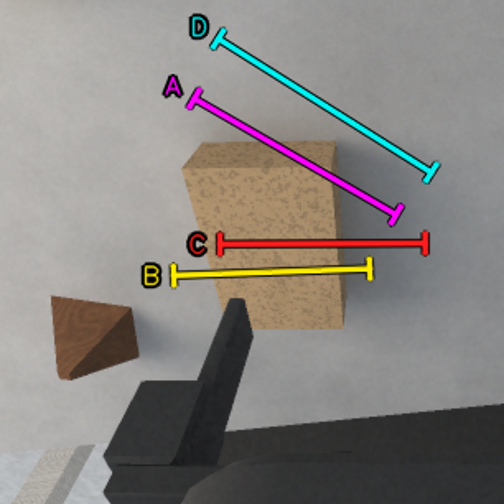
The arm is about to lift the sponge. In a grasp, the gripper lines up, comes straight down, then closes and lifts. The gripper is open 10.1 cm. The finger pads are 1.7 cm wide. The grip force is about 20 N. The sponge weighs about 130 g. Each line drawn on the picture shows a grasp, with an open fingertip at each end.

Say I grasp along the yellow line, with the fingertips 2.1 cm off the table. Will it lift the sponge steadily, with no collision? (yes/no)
yes
